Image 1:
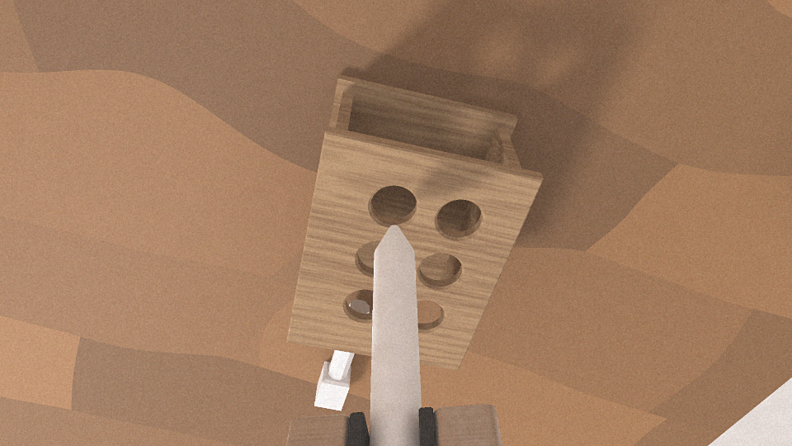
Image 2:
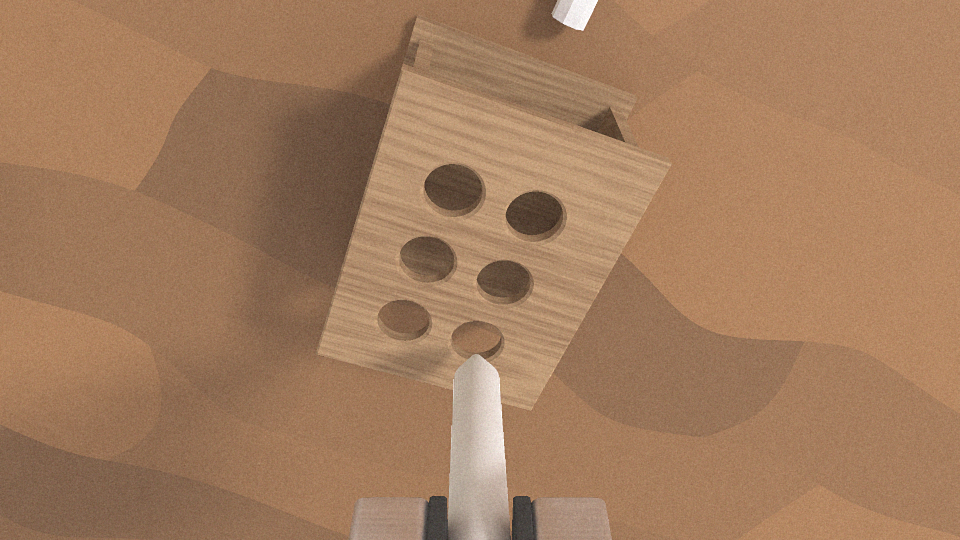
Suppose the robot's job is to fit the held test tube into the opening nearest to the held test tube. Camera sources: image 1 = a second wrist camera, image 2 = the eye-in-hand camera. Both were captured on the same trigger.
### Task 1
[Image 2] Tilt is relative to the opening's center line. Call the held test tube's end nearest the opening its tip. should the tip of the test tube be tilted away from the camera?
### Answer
no
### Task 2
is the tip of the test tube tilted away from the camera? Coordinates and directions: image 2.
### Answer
yes
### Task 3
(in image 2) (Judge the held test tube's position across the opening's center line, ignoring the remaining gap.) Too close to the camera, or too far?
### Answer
Too close.
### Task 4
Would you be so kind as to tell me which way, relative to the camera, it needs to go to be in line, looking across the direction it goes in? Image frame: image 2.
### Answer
Away from the camera
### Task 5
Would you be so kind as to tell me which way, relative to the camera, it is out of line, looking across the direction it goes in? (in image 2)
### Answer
Toward the camera
